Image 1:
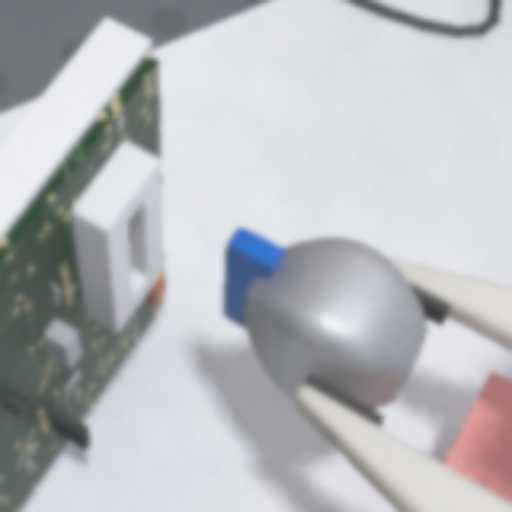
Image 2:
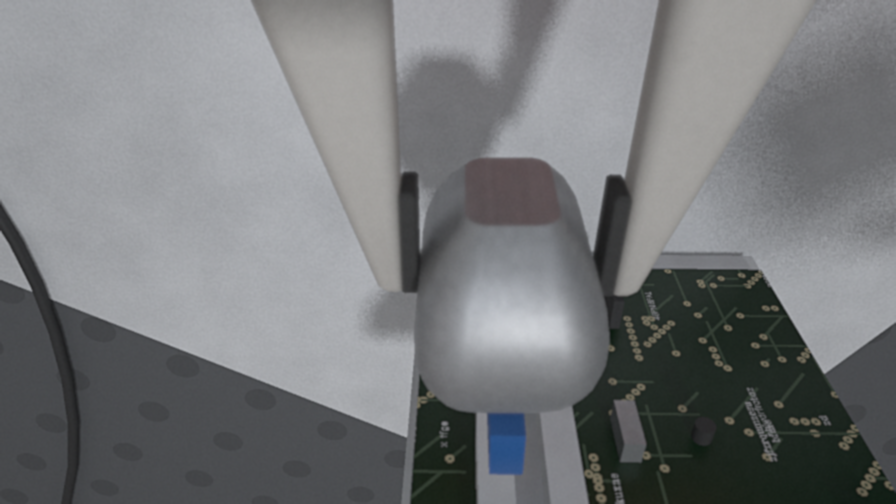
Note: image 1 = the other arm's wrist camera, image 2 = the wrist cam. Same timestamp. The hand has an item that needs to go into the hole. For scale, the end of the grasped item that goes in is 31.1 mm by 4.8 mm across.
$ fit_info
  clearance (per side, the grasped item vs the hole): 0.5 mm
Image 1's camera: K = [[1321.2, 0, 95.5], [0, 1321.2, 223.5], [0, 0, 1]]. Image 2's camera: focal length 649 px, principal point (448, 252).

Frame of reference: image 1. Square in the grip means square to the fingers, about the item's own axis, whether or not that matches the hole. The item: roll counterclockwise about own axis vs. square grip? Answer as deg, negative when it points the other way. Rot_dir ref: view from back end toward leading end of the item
0
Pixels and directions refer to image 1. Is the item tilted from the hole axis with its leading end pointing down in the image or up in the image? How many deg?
Down, 1 deg
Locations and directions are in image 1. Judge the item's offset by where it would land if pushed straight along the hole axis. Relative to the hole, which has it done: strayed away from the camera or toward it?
away
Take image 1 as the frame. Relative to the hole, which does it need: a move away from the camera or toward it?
toward
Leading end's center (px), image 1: (229, 272)
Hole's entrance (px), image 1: (138, 251)
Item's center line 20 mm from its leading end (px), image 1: (320, 320)
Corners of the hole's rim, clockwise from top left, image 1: (144, 199), (147, 277), (132, 299), (127, 222)
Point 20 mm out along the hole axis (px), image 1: (225, 300)
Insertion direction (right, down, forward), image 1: [-0.83, -0.46, 0.31]
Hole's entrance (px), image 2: (529, 465)
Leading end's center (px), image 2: (500, 394)
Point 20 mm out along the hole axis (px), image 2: (539, 388)
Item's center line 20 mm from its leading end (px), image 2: (504, 301)
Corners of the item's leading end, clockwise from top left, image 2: (484, 331), (509, 331), (521, 474), (489, 474)
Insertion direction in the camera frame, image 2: [0.00, 0.81, 0.59]
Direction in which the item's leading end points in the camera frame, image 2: [0.02, 0.80, 0.60]
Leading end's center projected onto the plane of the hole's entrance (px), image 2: (496, 460)
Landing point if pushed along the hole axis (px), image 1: (154, 231)
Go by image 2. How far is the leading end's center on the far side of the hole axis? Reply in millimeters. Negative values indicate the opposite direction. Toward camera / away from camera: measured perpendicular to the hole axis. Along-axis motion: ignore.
0
